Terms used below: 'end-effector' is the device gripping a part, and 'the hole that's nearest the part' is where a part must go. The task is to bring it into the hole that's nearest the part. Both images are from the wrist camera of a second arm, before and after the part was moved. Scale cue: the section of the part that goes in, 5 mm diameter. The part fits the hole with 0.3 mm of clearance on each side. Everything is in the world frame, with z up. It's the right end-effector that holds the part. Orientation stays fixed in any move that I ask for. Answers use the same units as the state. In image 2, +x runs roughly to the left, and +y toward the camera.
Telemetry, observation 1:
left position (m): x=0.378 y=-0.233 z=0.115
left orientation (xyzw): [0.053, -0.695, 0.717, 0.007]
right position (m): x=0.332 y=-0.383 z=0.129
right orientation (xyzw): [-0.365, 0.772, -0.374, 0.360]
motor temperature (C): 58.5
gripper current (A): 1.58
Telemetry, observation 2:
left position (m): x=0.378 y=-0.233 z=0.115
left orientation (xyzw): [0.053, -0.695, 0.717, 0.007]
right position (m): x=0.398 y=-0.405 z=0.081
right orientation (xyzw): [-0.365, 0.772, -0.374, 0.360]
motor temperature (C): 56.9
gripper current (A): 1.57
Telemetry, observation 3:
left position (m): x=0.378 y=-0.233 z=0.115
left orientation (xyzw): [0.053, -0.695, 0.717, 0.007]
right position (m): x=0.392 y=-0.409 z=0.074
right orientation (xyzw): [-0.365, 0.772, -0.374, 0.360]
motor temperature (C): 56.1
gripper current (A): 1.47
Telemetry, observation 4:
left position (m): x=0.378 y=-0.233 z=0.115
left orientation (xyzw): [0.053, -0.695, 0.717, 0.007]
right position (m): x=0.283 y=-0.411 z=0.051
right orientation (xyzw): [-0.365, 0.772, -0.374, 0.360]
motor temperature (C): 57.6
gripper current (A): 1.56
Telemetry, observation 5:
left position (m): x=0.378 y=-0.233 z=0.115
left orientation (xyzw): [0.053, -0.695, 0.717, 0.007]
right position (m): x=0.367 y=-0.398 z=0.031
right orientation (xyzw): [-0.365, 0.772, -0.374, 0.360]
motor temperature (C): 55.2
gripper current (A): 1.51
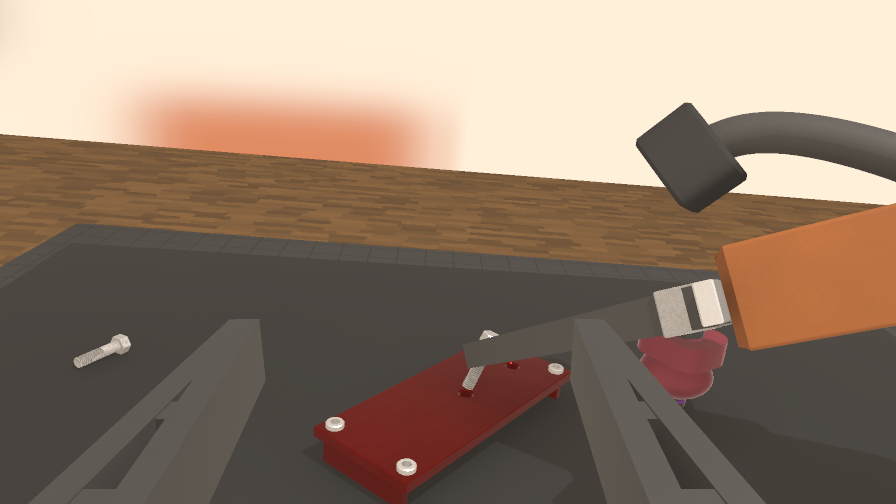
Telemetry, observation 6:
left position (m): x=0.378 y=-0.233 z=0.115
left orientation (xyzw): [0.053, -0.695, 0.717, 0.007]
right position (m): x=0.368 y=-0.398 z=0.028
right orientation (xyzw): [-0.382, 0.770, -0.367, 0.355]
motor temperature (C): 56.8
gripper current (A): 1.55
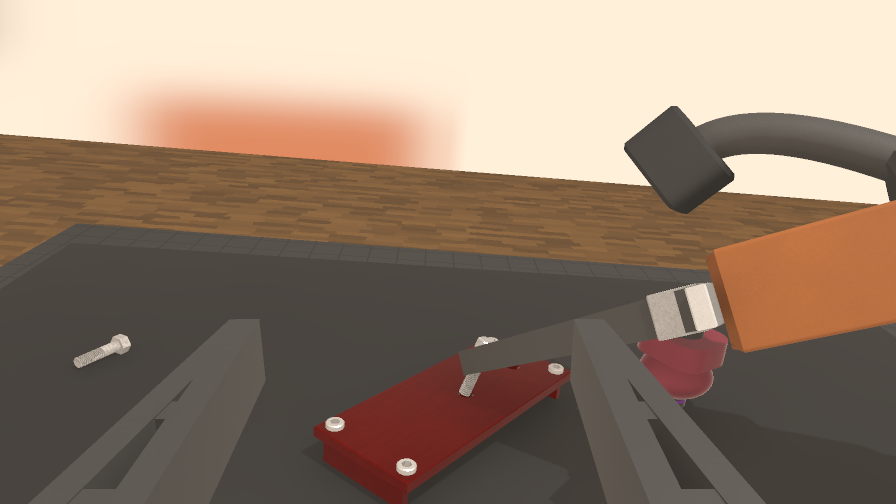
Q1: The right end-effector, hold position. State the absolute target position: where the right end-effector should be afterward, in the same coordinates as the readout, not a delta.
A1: x=0.368 y=-0.398 z=0.028
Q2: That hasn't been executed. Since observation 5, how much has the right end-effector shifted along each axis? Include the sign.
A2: x=0.001 y=0.000 z=-0.003
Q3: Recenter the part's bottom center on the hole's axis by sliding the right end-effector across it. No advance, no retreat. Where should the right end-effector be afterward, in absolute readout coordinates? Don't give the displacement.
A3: x=0.367 y=-0.400 z=0.028
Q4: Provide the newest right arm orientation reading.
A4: [-0.382, 0.770, -0.367, 0.355]
